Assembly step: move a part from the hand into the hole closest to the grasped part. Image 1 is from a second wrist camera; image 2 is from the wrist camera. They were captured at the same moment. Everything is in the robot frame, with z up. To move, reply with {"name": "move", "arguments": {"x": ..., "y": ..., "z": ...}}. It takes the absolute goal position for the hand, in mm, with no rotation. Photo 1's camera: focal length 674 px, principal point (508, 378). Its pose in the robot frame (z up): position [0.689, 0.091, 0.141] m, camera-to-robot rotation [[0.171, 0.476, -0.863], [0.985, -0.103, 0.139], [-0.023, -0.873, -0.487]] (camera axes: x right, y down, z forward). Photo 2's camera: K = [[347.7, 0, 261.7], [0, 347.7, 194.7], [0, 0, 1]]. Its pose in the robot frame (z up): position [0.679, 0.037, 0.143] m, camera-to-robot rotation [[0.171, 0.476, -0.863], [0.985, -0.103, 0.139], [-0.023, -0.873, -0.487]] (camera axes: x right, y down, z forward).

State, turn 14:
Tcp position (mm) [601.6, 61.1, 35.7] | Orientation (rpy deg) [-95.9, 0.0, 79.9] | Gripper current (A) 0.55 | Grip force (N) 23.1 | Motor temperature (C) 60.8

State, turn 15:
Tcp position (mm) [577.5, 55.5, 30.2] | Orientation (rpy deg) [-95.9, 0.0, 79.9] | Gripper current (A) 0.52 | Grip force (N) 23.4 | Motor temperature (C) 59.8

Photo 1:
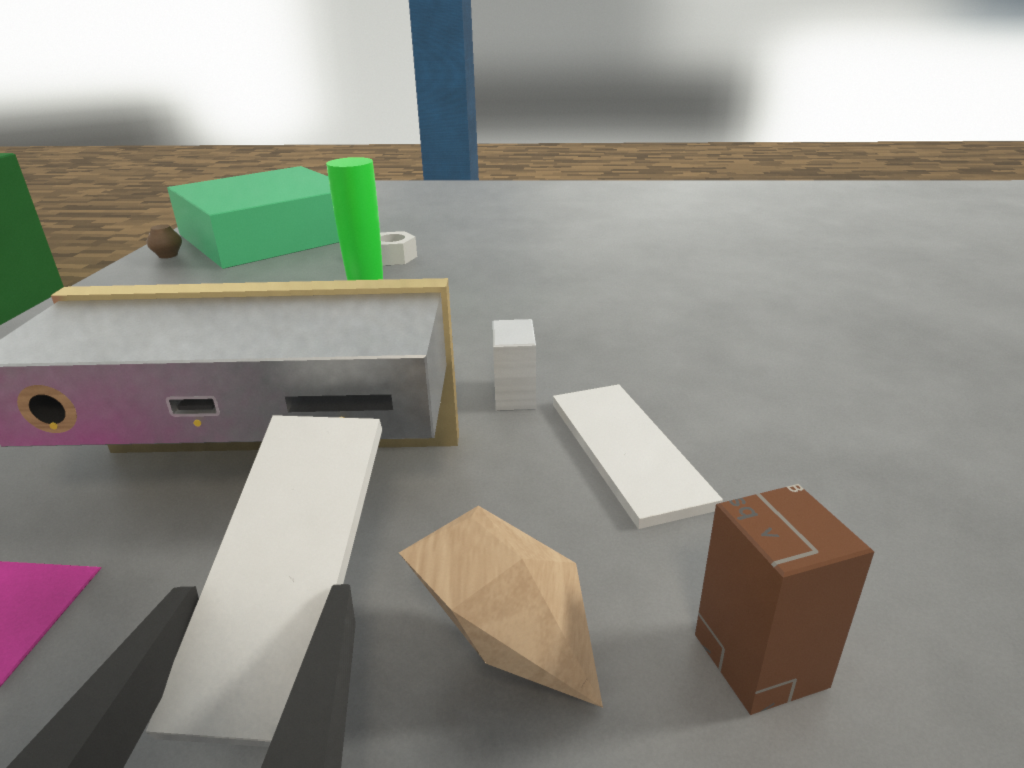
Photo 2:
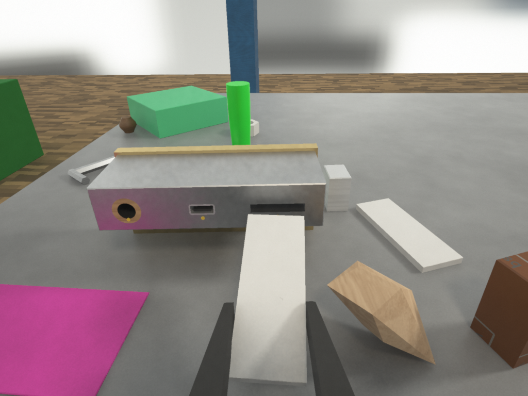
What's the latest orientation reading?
[-95.9, 0.0, 79.9]
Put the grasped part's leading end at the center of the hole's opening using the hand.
{"name": "move", "arguments": {"x": 569.0, "y": 58.1, "z": 30.6}}
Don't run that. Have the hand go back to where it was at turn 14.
{"name": "move", "arguments": {"x": 601.6, "y": 61.1, "z": 35.7}}
